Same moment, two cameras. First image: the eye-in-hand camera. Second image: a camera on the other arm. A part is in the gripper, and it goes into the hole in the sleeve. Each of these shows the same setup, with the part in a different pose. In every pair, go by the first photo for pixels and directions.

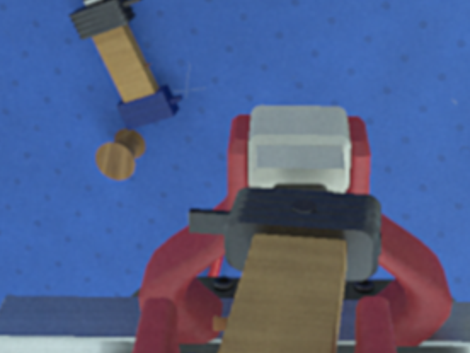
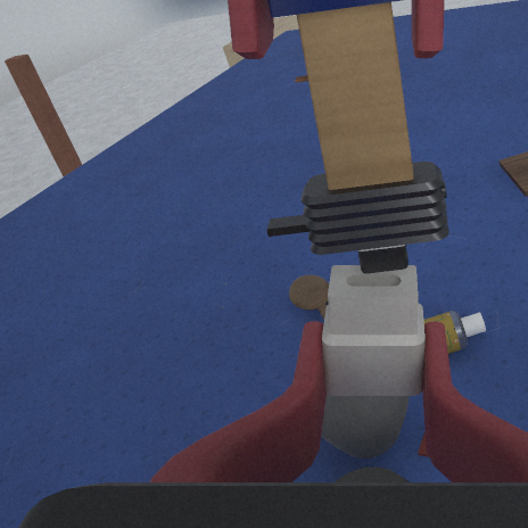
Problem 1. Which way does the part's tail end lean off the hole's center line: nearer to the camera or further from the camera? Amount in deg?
3° nearer
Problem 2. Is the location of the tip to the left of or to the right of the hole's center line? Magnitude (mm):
2 mm right
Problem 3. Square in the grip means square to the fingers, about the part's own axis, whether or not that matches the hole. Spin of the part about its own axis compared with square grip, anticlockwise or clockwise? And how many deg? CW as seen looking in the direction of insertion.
0°

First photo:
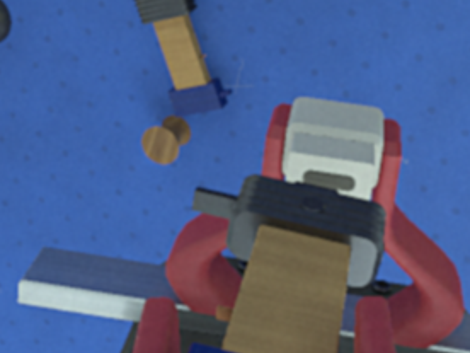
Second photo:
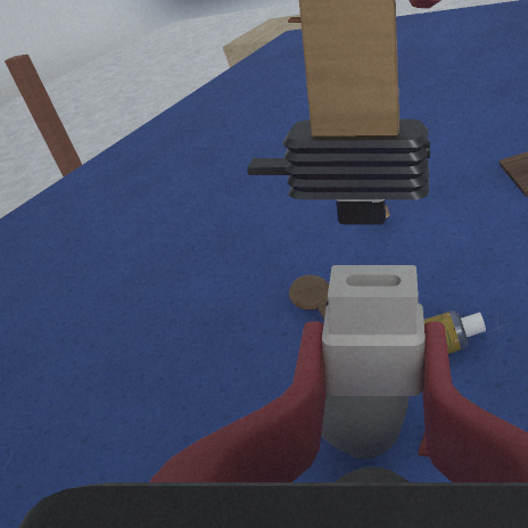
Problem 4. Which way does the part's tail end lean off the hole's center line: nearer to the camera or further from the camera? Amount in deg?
0°
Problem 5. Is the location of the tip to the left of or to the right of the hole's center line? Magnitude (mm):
2 mm left

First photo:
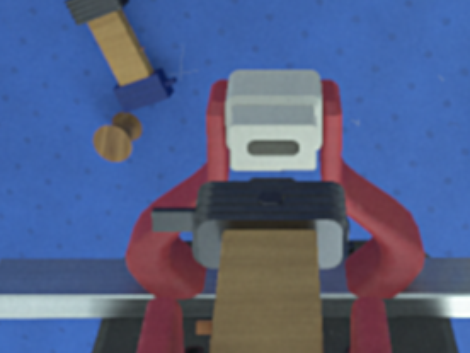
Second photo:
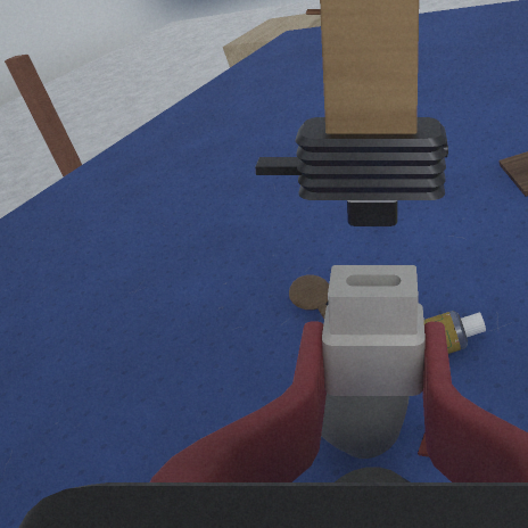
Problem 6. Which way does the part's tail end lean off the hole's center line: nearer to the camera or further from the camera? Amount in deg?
0°
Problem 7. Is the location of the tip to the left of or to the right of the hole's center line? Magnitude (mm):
0 mm
